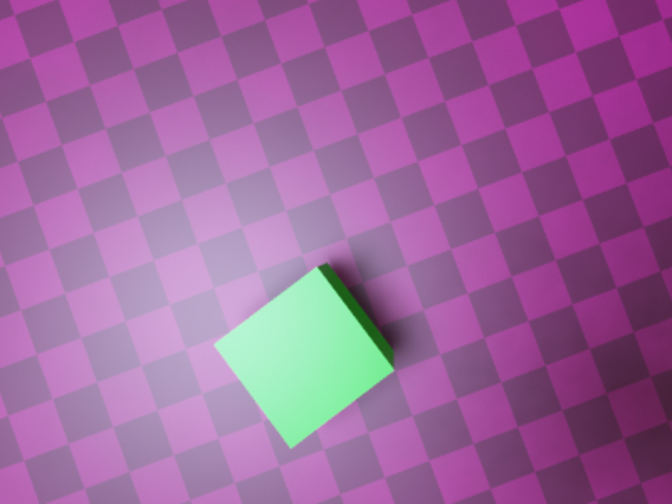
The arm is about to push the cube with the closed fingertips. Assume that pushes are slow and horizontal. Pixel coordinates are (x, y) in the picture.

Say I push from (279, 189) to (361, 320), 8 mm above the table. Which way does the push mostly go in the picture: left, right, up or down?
down

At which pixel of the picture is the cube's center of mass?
(310, 348)

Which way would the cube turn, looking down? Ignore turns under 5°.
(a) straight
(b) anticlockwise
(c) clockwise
c
